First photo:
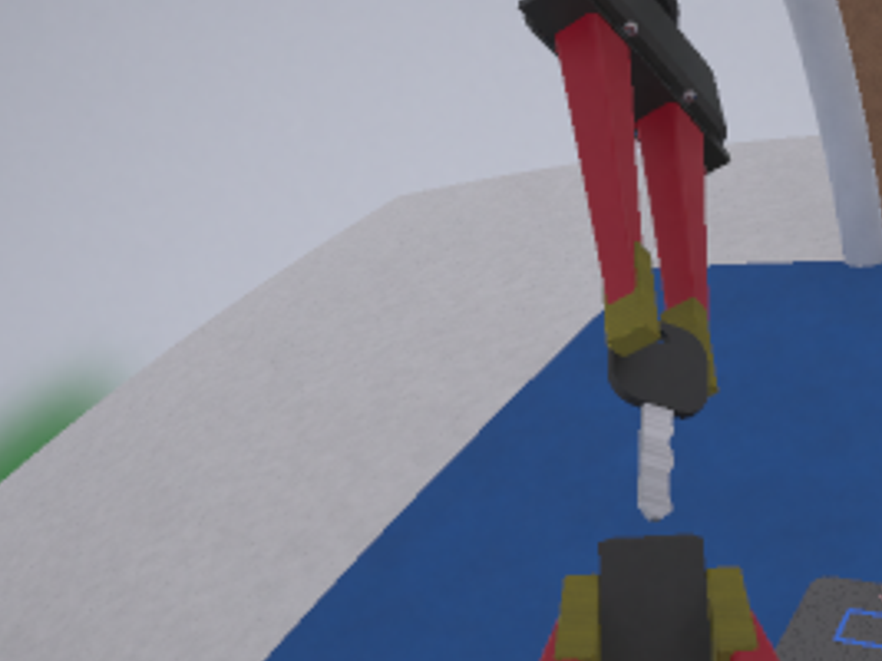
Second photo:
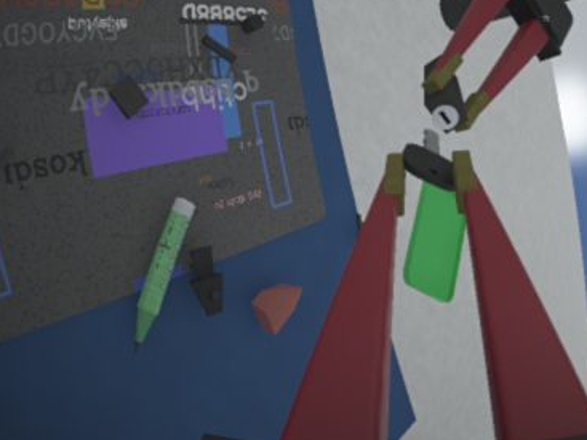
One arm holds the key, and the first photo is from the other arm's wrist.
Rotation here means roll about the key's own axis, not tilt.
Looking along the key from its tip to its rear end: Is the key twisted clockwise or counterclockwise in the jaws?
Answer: counterclockwise

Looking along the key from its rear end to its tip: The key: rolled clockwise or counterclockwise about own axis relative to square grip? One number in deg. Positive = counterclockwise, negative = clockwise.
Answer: -30

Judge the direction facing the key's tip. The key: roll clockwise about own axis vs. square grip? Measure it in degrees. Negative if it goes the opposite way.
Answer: -30

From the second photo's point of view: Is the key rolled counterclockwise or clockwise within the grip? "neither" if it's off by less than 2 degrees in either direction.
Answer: clockwise
